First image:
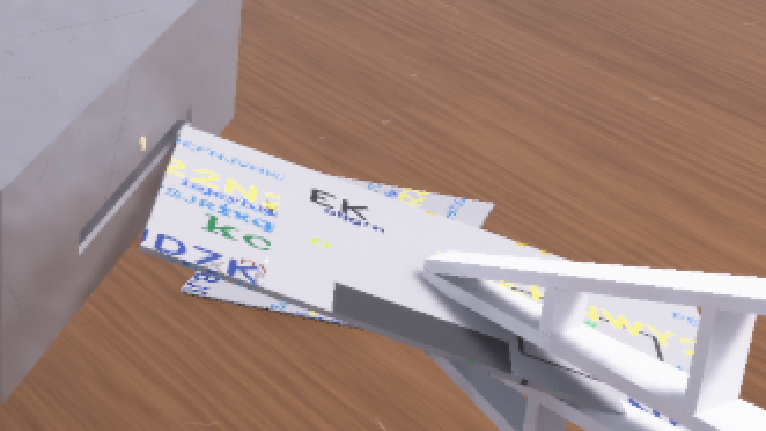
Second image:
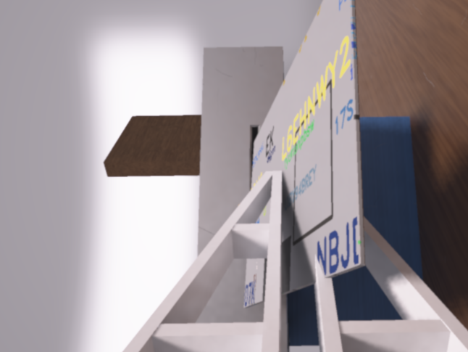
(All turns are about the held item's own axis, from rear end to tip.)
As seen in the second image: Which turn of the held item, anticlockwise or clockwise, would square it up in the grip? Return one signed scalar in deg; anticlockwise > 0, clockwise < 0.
2

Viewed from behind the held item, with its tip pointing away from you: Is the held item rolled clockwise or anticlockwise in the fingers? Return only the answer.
clockwise

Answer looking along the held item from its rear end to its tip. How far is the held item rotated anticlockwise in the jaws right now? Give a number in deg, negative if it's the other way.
-2

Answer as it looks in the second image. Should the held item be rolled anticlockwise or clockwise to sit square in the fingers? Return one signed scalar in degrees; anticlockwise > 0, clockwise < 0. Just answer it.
2

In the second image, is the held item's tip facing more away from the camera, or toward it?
away
